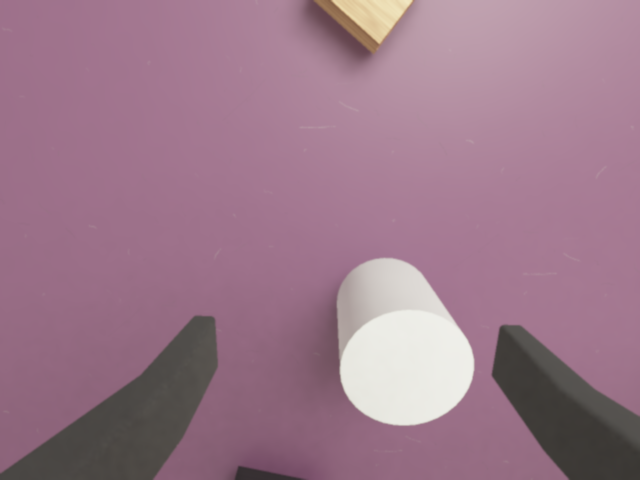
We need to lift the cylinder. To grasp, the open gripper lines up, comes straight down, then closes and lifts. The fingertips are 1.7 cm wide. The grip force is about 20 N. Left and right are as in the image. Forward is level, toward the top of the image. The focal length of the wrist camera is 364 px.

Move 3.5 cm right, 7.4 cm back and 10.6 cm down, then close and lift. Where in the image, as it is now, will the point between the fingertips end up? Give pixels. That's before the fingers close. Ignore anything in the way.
[396, 359]

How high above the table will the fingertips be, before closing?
4.6 cm

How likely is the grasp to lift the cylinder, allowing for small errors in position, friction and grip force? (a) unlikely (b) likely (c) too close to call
b

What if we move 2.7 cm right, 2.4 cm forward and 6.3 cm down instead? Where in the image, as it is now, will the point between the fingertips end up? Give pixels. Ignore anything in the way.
[410, 218]

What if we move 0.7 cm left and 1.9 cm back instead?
[331, 404]

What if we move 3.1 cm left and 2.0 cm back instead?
[248, 405]

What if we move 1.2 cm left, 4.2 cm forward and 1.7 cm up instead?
[308, 215]
